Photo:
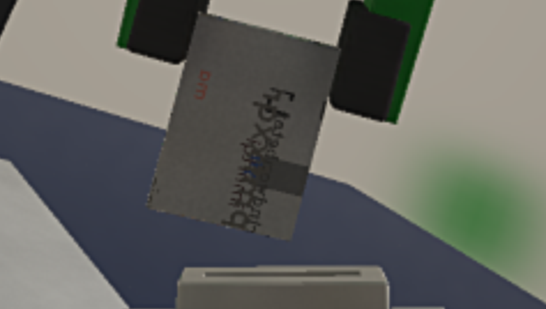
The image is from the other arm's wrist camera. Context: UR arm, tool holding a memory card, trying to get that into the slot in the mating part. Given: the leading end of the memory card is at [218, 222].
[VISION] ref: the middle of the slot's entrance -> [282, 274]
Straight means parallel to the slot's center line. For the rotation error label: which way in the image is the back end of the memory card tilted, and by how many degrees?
Right, 15°
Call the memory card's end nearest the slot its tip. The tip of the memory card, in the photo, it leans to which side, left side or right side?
left
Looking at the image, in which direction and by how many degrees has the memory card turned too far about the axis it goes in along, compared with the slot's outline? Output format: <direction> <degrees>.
counterclockwise 7
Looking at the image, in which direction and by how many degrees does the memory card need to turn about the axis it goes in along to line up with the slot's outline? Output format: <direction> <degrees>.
clockwise 7
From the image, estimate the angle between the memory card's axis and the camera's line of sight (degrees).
70
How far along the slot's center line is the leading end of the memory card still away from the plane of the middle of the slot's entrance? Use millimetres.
7.9 mm
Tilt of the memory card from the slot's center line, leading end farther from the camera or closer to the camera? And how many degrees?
11° farther
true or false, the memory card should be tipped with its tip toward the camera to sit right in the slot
true
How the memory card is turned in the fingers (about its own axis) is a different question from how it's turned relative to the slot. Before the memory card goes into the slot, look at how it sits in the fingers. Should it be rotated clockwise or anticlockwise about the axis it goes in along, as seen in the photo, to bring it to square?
It should be rotated clockwise.
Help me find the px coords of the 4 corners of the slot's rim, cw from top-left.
[205, 272], [359, 271], [361, 275], [203, 277]
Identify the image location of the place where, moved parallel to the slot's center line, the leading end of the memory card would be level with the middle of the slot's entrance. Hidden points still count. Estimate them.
[218, 275]
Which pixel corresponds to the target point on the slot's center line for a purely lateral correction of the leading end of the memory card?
[282, 221]
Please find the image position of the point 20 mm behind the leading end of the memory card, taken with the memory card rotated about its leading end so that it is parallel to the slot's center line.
[219, 94]
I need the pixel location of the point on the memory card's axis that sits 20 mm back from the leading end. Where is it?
[250, 101]
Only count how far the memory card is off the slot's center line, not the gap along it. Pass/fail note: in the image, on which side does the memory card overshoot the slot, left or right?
Left
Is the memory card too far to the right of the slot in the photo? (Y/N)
N
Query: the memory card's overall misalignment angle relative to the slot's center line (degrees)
18
